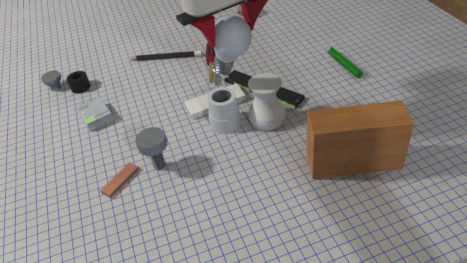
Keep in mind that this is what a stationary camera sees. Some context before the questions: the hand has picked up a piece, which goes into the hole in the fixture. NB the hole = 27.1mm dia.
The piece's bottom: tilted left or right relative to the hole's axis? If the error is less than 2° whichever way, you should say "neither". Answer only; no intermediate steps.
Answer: Left

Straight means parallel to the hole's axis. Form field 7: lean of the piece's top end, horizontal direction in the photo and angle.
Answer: Right, 18°

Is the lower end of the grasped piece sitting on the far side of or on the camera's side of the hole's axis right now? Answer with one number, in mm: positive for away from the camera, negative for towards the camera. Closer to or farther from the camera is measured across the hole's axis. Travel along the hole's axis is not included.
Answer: 2

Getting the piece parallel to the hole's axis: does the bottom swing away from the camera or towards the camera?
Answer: Towards

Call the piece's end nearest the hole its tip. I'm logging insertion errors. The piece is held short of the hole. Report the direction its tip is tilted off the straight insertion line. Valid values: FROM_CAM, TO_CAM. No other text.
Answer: FROM_CAM

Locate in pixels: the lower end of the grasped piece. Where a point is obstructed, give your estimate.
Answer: [221, 69]

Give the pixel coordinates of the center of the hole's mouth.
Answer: [221, 96]

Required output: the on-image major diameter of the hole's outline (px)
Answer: 20 px

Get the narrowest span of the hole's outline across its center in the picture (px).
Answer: 12 px

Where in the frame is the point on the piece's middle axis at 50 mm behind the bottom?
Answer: [230, 40]

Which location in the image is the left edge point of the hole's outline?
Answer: [211, 97]

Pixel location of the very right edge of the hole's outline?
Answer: [231, 94]

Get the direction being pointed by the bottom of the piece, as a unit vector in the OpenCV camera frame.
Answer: [-0.23, 0.59, 0.77]

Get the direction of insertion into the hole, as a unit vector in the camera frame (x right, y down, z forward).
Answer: [0.10, 0.72, 0.68]

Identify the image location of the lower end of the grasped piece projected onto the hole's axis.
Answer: [217, 71]

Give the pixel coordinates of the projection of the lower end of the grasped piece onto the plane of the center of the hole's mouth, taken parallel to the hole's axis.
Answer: [225, 94]
